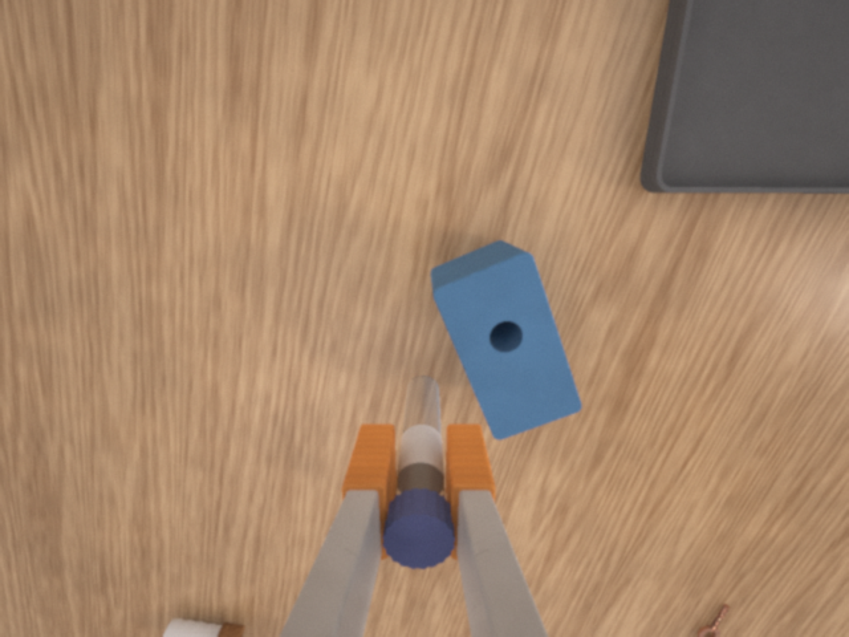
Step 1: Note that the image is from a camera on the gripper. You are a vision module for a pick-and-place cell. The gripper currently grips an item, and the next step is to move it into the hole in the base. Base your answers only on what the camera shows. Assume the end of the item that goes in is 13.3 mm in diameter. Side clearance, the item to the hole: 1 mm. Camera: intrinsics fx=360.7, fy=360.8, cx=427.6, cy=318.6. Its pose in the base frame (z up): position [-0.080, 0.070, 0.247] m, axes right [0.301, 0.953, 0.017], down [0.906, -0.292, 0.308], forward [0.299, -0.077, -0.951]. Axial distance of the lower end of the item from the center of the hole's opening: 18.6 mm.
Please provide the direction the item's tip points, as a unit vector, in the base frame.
[0.01, 0.02, -1.00]
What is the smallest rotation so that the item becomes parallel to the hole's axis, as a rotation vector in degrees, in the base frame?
[-1, 0, 0]
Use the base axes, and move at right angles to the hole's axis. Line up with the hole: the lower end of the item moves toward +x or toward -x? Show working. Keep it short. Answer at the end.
Move to the right ≈ 40.8 mm, along [0.02, 1.00, 0.00]
Move away from the viewer ≈ -4.6 mm, along [1.00, -0.02, 0.00]
x: 40.8 × 0.02 + -4.6 × 1.0 = -3.8 mm
Answer: -x
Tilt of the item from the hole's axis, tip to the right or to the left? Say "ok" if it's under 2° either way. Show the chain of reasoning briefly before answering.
Tip at (423, 388)
50 mm back along its center line: (420, 475)
If it were straight, that would be at (423, 475)
The difference has a component of 2.9 px to the left
At about 3.47 px/mm, that's 2.9 / 3.47 = 0.8 mm
Its tail end leans asin(0.8 / 50) = 1° that way, so its tip points to the right
Answer: ok
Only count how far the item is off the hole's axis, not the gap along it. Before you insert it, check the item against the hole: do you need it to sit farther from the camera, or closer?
Closer
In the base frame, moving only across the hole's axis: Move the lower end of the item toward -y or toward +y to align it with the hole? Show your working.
Move to the right ≈ 40.8 mm, along [0.02, 1.00, 0.00]
Move away from the viewer ≈ -4.6 mm, along [1.00, -0.02, 0.00]
y: 40.8 × 1.0 + -4.6 × -0.02 = 40.9 mm
Answer: +y
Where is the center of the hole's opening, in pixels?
(506, 337)
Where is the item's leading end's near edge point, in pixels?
(418, 376)
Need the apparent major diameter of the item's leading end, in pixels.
29
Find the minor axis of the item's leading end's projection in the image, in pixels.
25
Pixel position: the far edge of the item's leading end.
(427, 401)
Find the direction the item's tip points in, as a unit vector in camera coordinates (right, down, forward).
[0.00, -0.31, 0.95]
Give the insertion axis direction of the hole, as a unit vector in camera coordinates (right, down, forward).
[-0.02, -0.31, 0.95]
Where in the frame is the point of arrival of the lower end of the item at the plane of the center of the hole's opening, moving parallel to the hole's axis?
(422, 369)
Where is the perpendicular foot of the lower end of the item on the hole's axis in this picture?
(516, 353)
